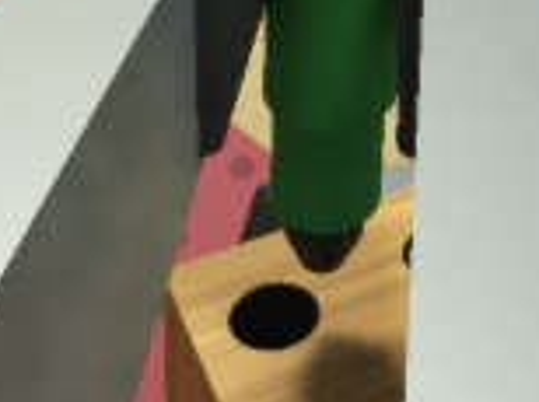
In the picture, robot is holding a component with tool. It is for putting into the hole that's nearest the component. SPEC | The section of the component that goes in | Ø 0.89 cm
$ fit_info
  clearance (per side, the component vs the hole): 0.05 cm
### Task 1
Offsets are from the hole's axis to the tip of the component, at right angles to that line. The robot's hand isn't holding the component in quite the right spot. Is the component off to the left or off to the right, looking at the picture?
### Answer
It's off to the right.
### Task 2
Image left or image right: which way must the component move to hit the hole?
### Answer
Image left
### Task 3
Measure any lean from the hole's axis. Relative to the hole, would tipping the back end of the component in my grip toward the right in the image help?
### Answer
No
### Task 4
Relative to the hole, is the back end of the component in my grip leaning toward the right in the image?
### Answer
Yes
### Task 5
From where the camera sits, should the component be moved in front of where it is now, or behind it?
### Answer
behind
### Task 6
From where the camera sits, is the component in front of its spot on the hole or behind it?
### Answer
in front
